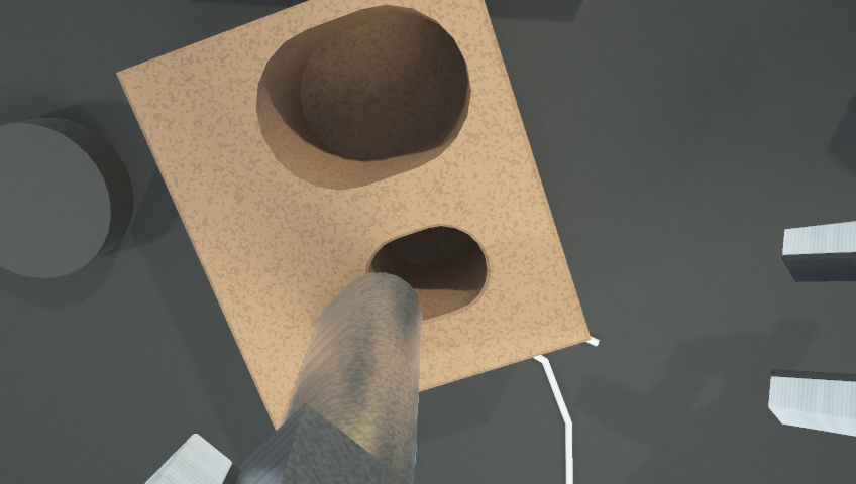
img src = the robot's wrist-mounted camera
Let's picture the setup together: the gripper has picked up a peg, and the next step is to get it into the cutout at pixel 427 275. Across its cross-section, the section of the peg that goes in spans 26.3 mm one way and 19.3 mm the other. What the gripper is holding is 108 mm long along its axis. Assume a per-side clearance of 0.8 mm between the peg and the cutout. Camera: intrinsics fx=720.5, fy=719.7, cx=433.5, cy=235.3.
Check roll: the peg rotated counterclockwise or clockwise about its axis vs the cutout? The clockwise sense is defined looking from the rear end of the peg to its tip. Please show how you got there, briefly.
Across its tip, its midline runs from (342, 295) to (396, 341)
Matched to the cutout, that would run from (356, 287) to (382, 349)
So it's rolled about 27° counterclockwise
So: counterclockwise

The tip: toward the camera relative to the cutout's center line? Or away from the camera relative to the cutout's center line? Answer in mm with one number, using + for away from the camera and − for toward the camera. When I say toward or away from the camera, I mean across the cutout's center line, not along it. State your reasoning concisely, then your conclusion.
Tip at (369, 318), cutout at (427, 275)
Gap along the axis ≈ 2.3 mm
Pushed straight in, it lands at (371, 315)
Its miss has a component of 51.1 px away from the camera
Scale that way ≈ 4.04 px/mm
Offset = 51.1 / 4.04 = 12.6 mm
So: 12.6

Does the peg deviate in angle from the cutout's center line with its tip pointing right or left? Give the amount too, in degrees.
3 degrees left

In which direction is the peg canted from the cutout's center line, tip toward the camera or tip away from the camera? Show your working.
If it were straight, the peg would be seen about 22° from end-on
It's seen about 27° from end-on
Its rear end leans 27 - 22 = 5° away from the camera, so its tip points toward the camera
So: toward

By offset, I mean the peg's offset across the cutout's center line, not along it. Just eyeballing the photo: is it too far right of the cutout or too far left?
It's too far left.

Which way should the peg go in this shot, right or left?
It should go right.

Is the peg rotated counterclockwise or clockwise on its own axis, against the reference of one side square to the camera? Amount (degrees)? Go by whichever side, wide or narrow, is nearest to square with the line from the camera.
32 degrees clockwise
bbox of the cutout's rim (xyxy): [368, 227, 486, 322]
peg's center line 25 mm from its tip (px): (359, 374)
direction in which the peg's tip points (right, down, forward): [0.00, -0.34, 0.94]
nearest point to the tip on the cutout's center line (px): (426, 278)
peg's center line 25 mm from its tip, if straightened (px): (355, 365)
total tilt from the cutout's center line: 5 degrees
